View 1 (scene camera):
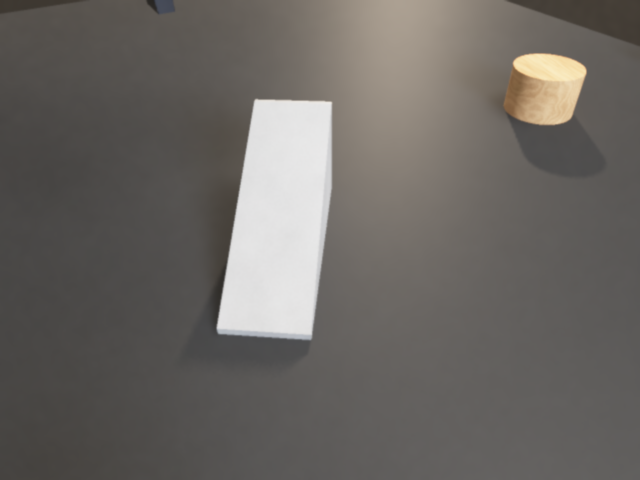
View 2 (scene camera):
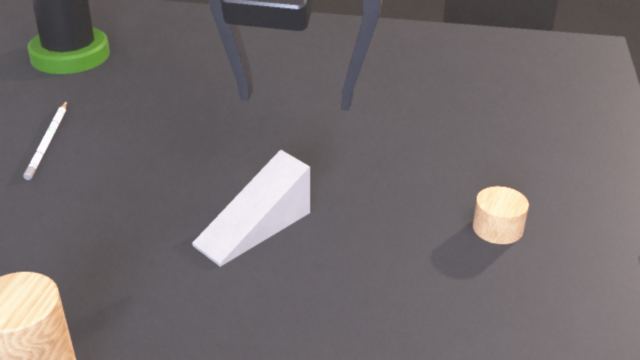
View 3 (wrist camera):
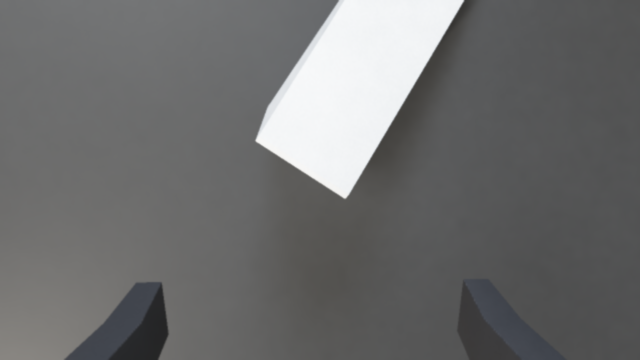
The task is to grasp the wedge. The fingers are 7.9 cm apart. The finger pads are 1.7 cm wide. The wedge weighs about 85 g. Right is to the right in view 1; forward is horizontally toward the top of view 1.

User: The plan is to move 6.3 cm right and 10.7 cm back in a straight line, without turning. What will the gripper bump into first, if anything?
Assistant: Nothing
